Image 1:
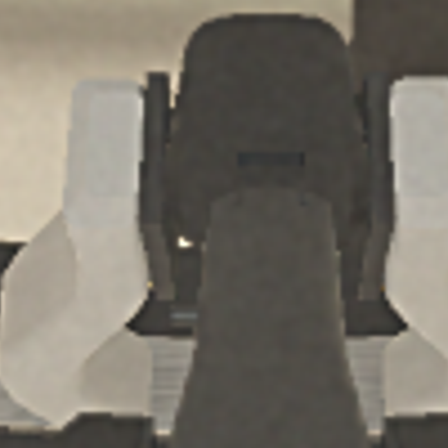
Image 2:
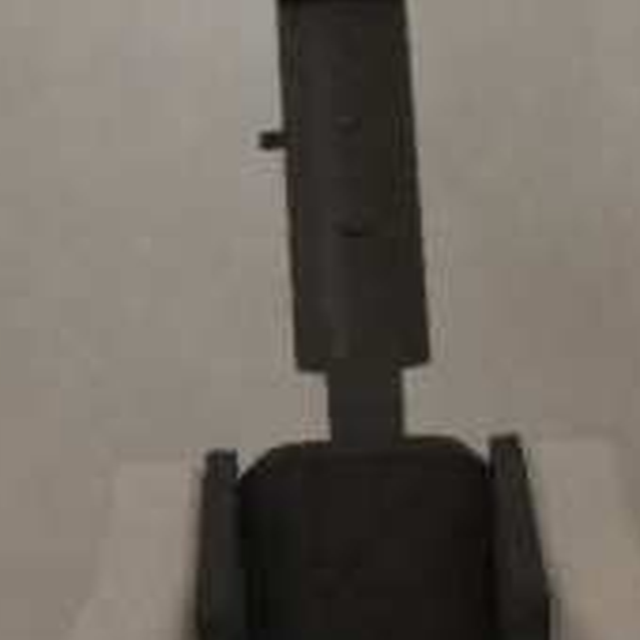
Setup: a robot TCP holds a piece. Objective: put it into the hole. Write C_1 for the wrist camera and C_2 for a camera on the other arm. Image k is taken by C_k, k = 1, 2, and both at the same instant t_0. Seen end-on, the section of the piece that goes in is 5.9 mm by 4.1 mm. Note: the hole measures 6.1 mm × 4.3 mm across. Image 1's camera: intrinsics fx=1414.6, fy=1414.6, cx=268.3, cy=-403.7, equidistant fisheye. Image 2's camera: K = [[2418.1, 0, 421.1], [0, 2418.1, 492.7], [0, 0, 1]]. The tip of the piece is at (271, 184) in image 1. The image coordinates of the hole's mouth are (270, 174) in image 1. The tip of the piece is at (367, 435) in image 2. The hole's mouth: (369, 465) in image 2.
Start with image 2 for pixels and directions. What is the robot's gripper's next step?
It's lined up and straight, so guide it straight in.
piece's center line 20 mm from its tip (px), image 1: (270, 287)
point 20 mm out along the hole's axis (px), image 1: (270, 273)
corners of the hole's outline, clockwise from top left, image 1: (236, 152), (304, 152), (304, 195), (237, 195)
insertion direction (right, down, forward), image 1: [0.00, 0.00, 1.00]
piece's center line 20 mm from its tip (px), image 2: (352, 192)
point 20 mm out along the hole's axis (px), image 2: (354, 221)
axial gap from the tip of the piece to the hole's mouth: 2.4 mm
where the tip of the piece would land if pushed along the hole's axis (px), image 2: (369, 465)
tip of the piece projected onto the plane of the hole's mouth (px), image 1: (271, 174)
